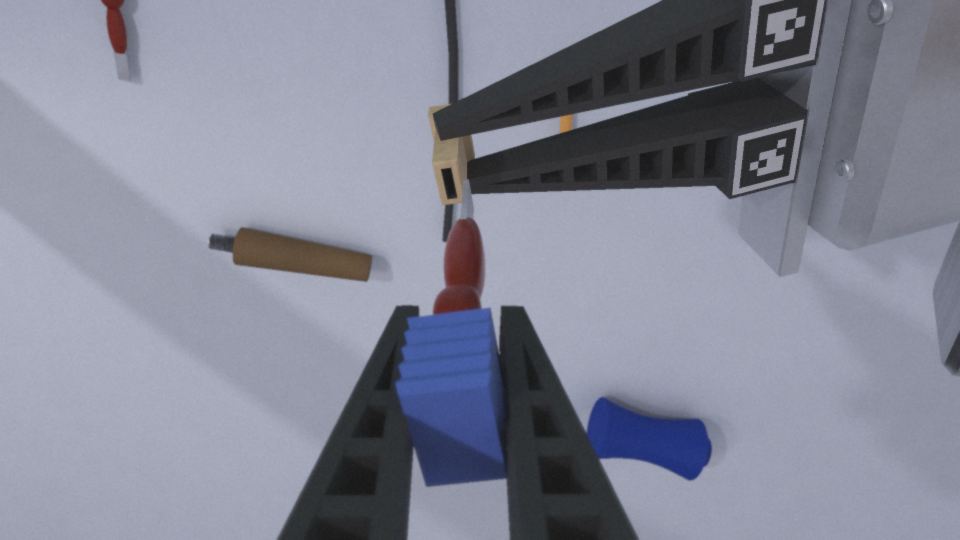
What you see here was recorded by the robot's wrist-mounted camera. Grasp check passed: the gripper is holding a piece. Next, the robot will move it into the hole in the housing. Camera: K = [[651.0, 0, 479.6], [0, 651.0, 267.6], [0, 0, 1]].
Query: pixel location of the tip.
(468, 193)

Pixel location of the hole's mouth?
(449, 183)

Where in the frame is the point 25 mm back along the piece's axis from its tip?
(465, 259)

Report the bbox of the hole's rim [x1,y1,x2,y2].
[441, 168, 456, 198]

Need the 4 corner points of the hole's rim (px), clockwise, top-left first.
(441, 169), (450, 168), (456, 197), (447, 198)

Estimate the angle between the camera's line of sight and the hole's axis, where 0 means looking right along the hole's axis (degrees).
31.7

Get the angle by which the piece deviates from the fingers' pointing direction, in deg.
4.5

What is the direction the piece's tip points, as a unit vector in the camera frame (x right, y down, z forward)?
[0.01, -0.52, 0.85]

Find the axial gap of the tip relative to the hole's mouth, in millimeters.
3

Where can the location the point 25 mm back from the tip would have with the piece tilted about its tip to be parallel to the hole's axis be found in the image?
(467, 275)

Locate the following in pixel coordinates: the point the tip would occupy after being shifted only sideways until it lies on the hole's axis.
(448, 192)

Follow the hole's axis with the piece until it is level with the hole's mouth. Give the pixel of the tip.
(468, 185)

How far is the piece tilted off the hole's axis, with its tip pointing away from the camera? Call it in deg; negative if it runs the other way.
+7.5

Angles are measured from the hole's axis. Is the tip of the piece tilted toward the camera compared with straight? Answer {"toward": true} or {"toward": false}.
{"toward": false}

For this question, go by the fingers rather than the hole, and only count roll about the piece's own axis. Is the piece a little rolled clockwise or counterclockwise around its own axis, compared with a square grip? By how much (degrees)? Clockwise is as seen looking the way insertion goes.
10.3° counterclockwise

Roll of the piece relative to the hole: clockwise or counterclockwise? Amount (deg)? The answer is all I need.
0.3° counterclockwise

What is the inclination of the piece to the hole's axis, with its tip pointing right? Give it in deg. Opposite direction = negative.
+1.0
